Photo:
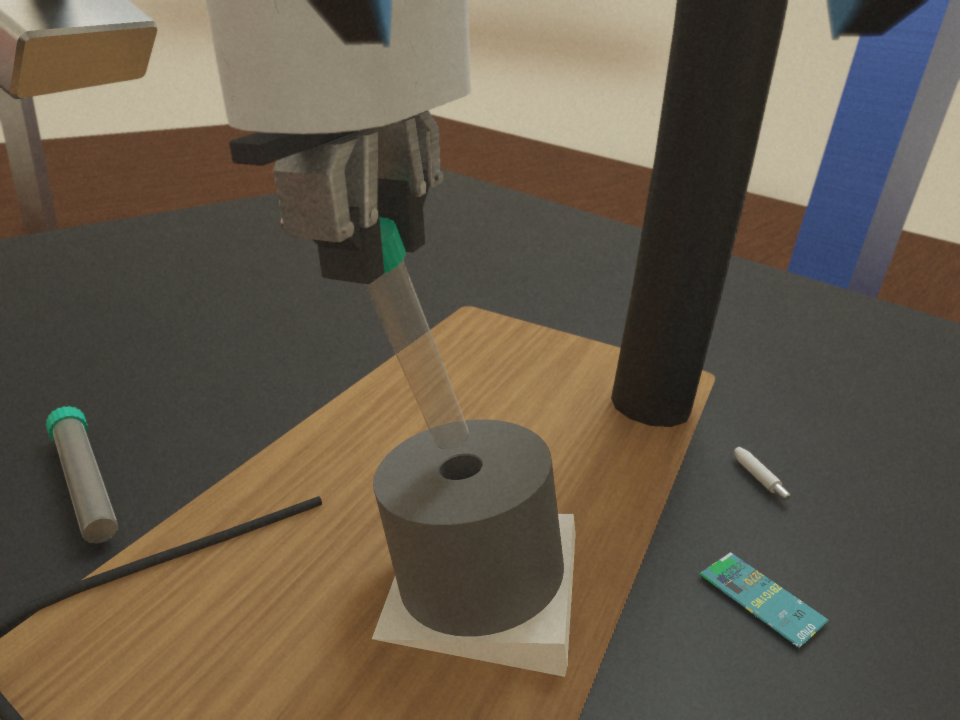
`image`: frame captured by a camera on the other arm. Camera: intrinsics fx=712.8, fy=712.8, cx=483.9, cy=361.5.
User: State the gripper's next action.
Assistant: Tilt the grasped component's rear end 8° right and 16° away from the camera, pivoting on its tip. Shift the grasped component 1.5 mm right and 4.0 mm toward the camera. Then guide it straight in.
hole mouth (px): (460, 466)
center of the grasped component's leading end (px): (451, 436)
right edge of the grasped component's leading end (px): (467, 432)
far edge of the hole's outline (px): (458, 454)
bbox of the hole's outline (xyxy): [439, 454, 481, 479]
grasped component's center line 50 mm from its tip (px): (419, 357)
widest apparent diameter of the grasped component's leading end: 32 px
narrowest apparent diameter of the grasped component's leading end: 23 px
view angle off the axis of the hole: 56°
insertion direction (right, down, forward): [0.14, 0.89, 0.43]
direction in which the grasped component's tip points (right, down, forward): [0.23, 0.71, 0.66]
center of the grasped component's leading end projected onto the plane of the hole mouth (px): (456, 462)
